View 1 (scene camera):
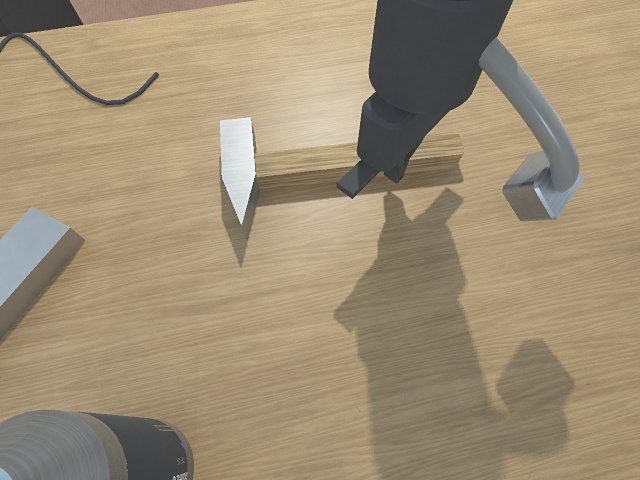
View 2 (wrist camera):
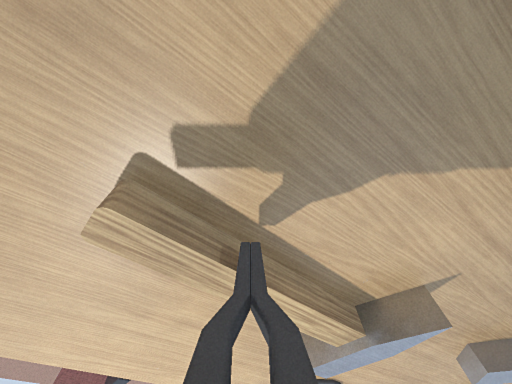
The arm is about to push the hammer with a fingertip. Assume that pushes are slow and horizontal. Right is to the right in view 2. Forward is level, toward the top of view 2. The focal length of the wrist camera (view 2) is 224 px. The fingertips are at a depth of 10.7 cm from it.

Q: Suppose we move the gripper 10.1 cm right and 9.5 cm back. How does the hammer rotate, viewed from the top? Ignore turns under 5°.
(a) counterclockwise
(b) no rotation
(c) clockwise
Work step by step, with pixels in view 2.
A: The push goes from [250, 252] to [390, 335].
In view 2, it goes mostly right.
The center of mass is at [346, 333]. Projected to the push's height, it's at [347, 337].
The push's line passes above the center of mass.
Pushing right, above the center of mass, turns it clockwise.
Answer: c
